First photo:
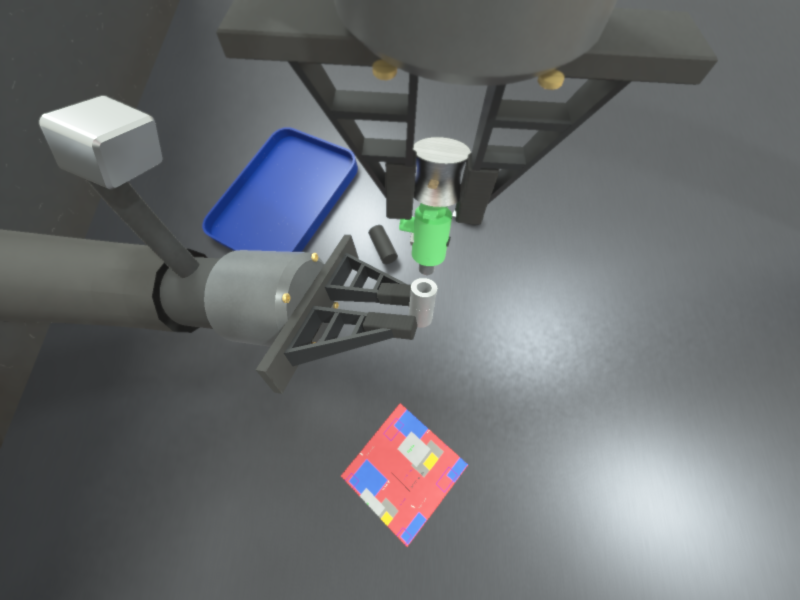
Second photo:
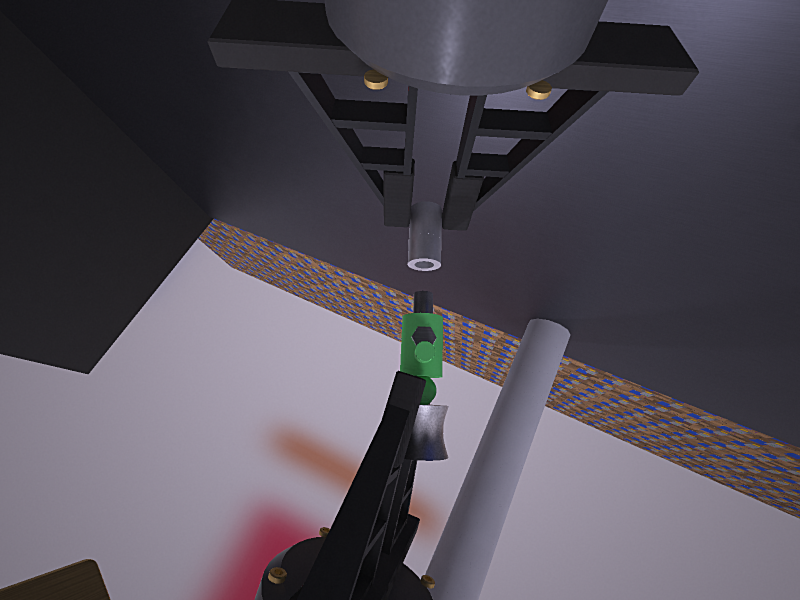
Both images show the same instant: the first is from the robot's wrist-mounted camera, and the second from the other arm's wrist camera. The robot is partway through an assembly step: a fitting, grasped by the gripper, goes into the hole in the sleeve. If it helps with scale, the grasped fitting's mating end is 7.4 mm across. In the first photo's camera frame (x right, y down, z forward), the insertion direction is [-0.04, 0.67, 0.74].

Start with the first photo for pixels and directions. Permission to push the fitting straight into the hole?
Yes. It's lined up and straight, so push it straight in.
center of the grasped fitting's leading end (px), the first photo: (426, 270)
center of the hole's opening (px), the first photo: (424, 287)
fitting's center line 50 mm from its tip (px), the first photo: (439, 168)
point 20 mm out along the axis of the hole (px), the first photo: (428, 256)
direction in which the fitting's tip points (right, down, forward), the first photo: [-0.04, 0.67, 0.74]
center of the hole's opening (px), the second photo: (424, 264)
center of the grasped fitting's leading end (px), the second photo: (423, 293)
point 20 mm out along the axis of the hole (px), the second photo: (422, 314)
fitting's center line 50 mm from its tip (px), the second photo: (419, 433)
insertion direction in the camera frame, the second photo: [0.05, -0.96, 0.27]
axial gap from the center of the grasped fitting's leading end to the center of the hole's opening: 12 mm
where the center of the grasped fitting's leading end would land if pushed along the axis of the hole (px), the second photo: (424, 264)
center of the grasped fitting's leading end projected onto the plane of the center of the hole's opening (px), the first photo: (424, 287)
